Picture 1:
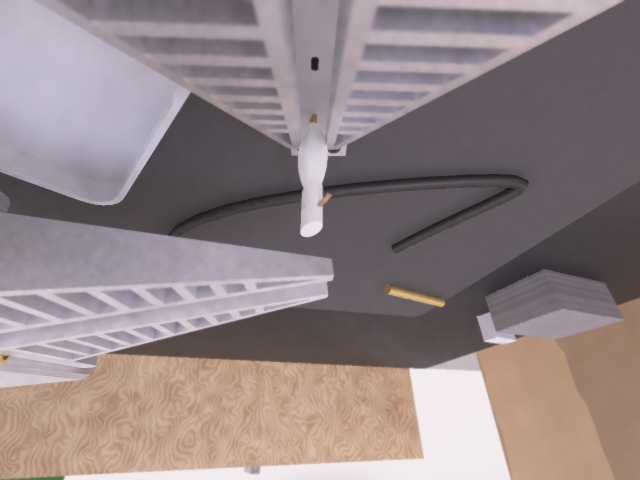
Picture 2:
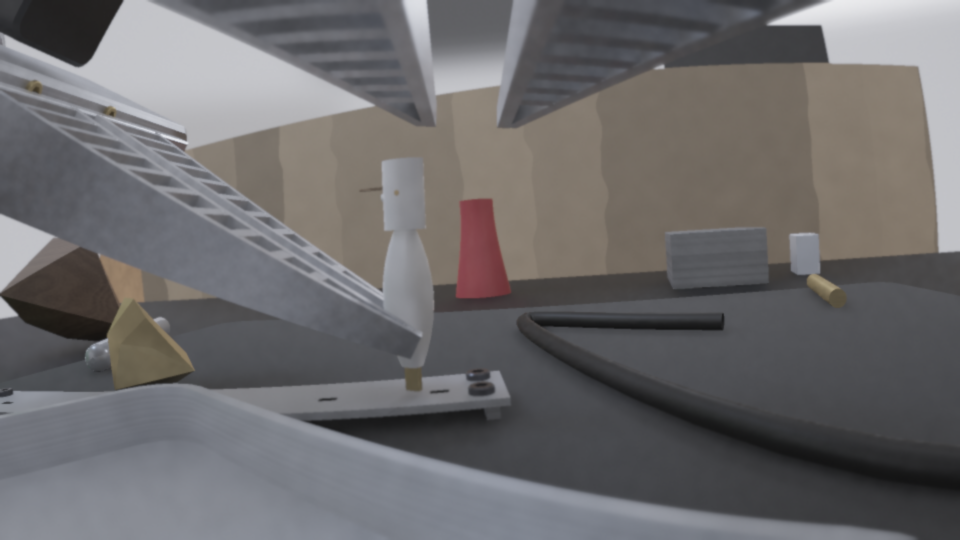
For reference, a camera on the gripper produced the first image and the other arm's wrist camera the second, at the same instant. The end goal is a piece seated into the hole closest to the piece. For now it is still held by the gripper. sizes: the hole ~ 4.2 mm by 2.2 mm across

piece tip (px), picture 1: (313,117)
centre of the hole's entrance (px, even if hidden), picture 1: (313,127)
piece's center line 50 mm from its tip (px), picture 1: (311,228)
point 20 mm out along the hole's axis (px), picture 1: (314,164)
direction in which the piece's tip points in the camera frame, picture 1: [0.00, -0.86, 0.50]
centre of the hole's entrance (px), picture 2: (439,391)
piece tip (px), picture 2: (414,390)
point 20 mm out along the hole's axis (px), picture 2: (430,302)
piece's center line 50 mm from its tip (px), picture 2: (402,161)
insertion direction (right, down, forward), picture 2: [0.08, 0.99, 0.07]
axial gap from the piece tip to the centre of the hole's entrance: 0.9 mm
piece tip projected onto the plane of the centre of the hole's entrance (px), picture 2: (414,393)
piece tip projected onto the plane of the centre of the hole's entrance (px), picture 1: (313,115)

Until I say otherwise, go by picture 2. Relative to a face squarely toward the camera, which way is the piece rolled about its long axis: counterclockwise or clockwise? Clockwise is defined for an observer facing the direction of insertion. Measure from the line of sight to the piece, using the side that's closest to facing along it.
clockwise

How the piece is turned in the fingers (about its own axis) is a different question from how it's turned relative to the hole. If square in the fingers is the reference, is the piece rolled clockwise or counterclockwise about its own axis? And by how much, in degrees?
clockwise, 27 degrees

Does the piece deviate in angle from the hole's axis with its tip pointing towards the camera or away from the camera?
away

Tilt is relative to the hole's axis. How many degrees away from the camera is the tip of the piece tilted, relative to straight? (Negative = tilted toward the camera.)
2°

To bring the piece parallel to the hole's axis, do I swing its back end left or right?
left

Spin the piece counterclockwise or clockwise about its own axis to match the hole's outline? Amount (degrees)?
counterclockwise, 27 degrees

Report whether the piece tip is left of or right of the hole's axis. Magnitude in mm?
left, 5.5 mm

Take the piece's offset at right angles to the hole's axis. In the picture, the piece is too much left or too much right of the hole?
Too much left

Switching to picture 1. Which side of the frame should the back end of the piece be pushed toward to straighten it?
Right

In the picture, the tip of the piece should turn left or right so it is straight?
left
